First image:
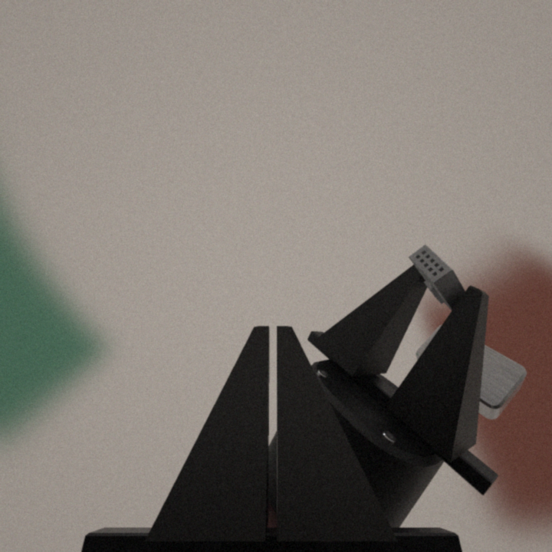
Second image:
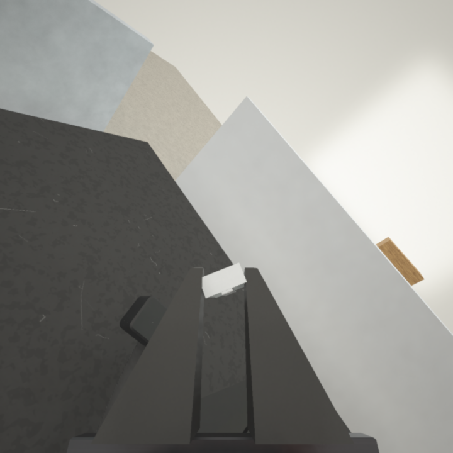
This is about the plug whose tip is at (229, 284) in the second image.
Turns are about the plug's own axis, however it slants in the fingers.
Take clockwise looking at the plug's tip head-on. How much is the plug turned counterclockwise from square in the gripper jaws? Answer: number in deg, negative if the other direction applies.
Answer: -21
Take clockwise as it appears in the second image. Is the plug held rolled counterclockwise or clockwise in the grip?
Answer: Counterclockwise
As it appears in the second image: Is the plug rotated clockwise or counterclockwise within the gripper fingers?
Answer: Counterclockwise
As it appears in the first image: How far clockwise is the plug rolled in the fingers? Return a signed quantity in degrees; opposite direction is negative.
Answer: 21
